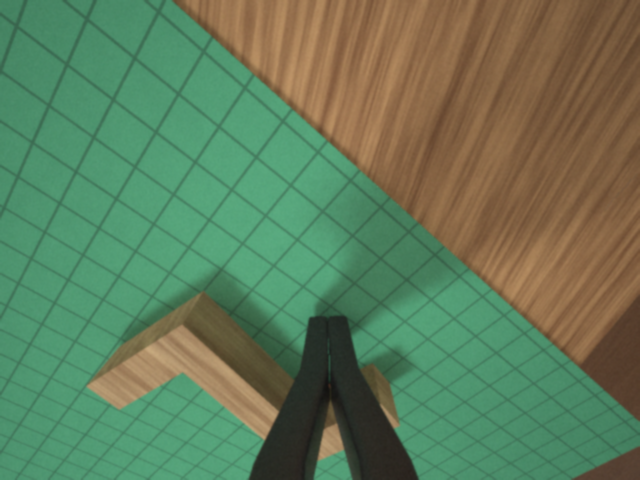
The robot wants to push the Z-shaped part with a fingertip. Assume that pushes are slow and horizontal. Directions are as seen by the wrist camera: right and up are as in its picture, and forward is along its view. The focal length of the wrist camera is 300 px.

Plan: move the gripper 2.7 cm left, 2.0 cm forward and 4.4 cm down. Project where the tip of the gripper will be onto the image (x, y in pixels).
[273, 410]

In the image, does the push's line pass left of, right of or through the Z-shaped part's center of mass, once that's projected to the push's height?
Right of it

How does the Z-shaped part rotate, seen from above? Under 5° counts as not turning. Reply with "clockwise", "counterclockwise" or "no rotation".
clockwise
